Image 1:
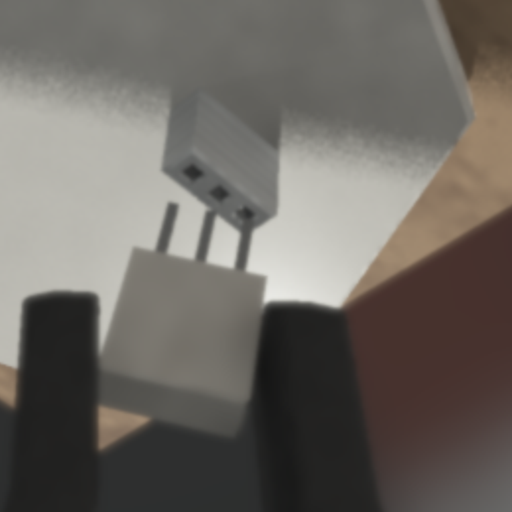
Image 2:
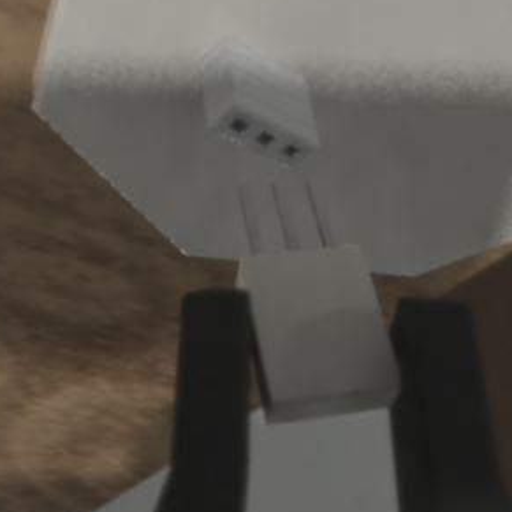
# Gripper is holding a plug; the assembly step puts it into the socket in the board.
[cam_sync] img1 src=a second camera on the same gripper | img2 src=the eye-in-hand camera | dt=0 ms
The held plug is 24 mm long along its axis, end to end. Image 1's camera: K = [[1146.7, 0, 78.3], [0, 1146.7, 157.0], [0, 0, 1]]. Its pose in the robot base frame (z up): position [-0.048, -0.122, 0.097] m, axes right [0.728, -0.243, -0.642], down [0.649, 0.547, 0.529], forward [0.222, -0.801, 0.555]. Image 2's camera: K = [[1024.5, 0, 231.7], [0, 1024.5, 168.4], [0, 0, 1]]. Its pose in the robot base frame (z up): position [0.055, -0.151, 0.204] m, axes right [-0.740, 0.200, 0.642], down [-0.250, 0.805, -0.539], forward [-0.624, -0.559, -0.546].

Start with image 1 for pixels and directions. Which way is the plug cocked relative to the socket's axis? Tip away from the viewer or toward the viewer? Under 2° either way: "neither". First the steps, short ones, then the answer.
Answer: Tip at [210, 215]
20 mm back along its center line: [176, 368]
If it were straight, that would be at [194, 383]
The difference has a component of 11.6 px toward the viewer
At about 8.43 px/mm, that's 11.6 / 8.43 = 1.4 mm
Its rear end leans asin(1.4 / 20) = 4° that way, so its tip points away from the viewer
Answer: Away
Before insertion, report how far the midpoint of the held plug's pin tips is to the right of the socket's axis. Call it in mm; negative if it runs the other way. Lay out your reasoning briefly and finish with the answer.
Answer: Tip at [210, 215], socket at [219, 195]
Gap along the axis ≈ 4.6 mm
Pushed straight in, it lands at [213, 183]
Its miss has a component of 7.0 px to the left
Scale that way ≈ 10.57 px/mm
Offset = 7.0 / 10.57 = 0.7 mm
Answer: -0.7
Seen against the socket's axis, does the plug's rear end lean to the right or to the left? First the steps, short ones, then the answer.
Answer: Tip at [210, 215]
20 mm back along its center line: [176, 368]
If it were straight, that would be at [194, 383]
The difference has a component of 19.3 px to the left
At about 12.86 px/mm, that's 19.3 / 12.86 = 1.5 mm
Its rear end leans asin(1.5 / 20) = 4° that way, so its tip points to the right
Answer: Left
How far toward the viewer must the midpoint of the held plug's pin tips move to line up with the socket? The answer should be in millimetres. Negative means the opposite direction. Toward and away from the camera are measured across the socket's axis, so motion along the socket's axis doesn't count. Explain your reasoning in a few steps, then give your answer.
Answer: Image 1: tip at [210, 215], socket at [219, 195]
Image 2: tip at [277, 183], socket at [265, 140]
Let g be the gap along the axis, d the offset away from image 1's camera, and s the offset to the right in image 1
s ≈ -0.7 mm
In image 1 it looks 1.9 mm out along the axis: 0.65 g + 0.76 d = 1.9
In image 2 it looks 4.5 mm out along the axis: 0.76 g - 0.64 d - 0.08 s = 4.5
Solving: g = 4.6 mm, d = -1.5 mm
Answer: -1.5
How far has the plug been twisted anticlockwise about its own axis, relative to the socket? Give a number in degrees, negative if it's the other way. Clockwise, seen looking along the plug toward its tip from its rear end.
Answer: 36
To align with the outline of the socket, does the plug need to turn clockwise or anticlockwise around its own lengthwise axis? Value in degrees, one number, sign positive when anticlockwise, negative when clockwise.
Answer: -36
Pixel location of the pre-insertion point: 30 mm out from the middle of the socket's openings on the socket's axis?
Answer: [196, 452]
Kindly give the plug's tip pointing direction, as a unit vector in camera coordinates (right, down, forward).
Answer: [0.23, -0.56, 0.80]
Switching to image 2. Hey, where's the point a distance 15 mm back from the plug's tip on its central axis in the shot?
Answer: [311, 317]
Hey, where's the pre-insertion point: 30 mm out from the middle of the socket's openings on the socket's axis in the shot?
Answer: [311, 412]
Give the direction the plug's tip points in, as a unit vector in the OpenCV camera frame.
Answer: [-0.18, -0.80, 0.57]
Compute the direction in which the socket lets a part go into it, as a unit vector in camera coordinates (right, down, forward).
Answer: [-0.11, -0.77, 0.63]
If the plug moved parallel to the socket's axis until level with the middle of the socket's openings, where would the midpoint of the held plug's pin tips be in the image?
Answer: [271, 148]
